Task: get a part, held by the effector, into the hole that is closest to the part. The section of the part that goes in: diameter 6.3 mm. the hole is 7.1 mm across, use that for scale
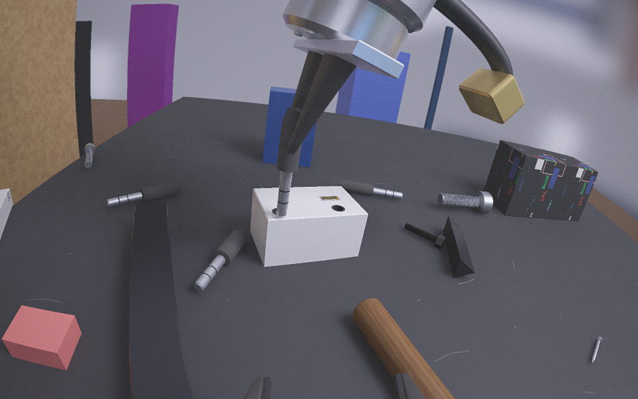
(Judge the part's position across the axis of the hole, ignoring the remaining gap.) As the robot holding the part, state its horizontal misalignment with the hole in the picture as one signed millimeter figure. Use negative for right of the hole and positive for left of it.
-1.4 mm

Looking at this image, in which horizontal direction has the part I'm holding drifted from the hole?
To the right.

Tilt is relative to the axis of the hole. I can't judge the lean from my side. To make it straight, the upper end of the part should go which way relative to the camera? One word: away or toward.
away

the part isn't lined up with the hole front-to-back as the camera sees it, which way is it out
forward, toward the camera
